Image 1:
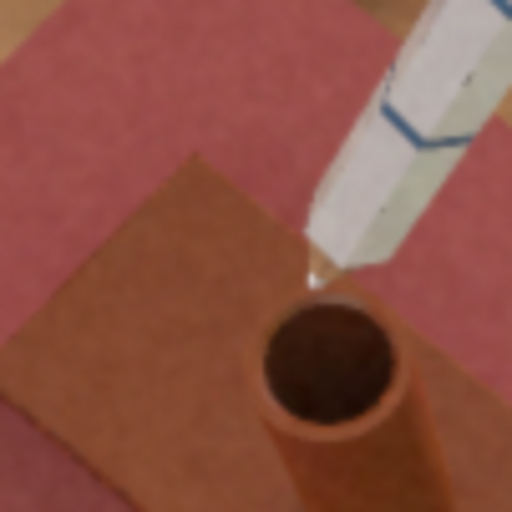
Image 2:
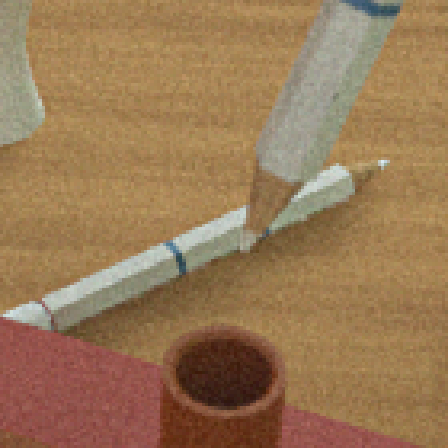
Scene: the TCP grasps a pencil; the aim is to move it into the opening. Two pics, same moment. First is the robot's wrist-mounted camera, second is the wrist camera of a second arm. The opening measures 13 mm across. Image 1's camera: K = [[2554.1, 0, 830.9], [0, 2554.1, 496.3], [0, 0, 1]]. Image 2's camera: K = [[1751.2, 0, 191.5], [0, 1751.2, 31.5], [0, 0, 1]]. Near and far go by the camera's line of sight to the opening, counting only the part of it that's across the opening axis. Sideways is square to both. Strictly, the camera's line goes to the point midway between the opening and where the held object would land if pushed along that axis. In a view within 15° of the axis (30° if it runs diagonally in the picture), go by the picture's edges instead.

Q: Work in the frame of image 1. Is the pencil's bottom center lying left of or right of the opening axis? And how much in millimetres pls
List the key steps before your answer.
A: Bottom at (314, 283), opening at (328, 361)
Gap along the axis ≈ 21.2 mm
Pushed straight in, it lands at (343, 361)
Its miss has a component of 14.2 px right
Scale that way ≈ 10.11 px/mm
Offset = 14.2 / 10.11 = 1.4 mm
So: 1.4 mm right
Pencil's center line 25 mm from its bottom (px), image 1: (388, 170)
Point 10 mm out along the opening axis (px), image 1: (314, 326)
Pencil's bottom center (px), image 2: (243, 249)
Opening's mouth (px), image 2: (224, 369)
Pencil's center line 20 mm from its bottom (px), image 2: (305, 121)
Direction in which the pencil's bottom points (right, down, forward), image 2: [-0.37, 0.84, 0.40]
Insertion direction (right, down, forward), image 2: [-0.04, 0.82, 0.57]
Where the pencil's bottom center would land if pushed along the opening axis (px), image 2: (235, 367)
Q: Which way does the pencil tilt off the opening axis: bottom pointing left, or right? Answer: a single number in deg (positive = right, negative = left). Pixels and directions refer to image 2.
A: -19
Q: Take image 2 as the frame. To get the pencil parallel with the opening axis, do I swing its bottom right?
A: Yes
